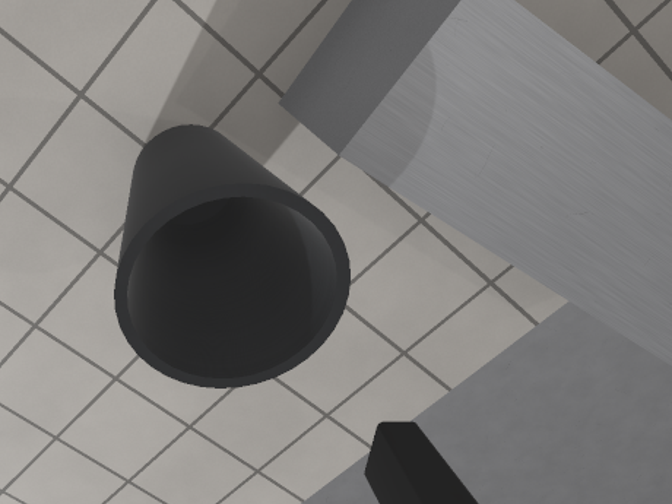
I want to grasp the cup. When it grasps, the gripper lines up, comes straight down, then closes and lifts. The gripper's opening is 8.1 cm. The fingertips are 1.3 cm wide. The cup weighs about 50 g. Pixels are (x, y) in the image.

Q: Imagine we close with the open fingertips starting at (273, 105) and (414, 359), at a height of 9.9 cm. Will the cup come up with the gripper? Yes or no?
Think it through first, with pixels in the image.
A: Way in: clear.
Between the pads: nothing. They close 0.6 cm short of it.
Answer: No
